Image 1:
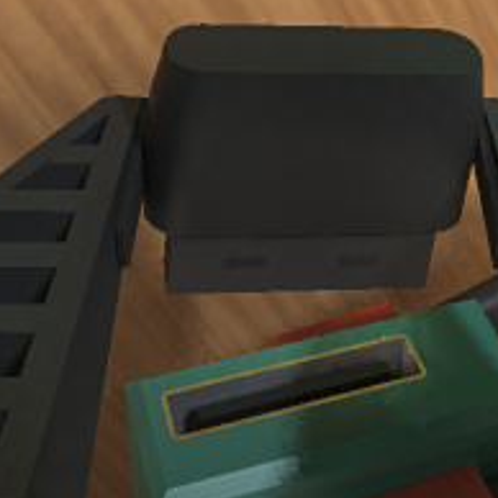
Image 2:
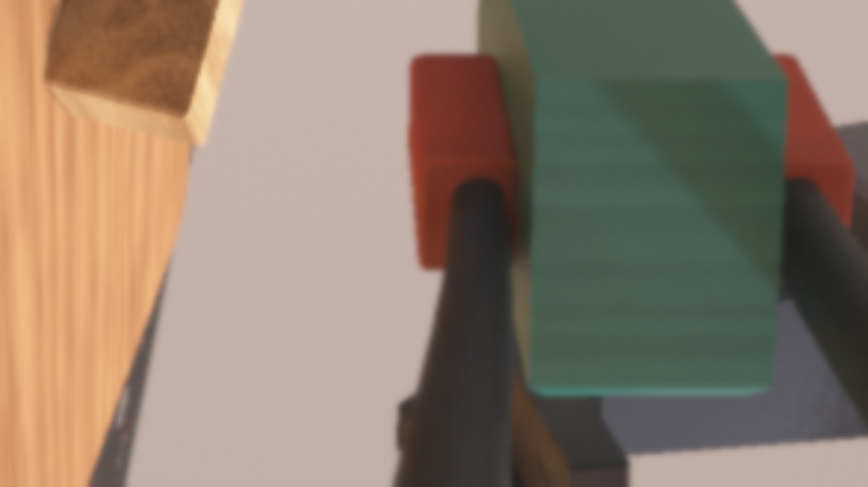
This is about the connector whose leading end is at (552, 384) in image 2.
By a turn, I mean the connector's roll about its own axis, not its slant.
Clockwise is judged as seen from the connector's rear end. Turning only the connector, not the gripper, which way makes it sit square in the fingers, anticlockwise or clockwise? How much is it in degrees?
clockwise, 9°
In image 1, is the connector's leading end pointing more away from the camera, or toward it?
away
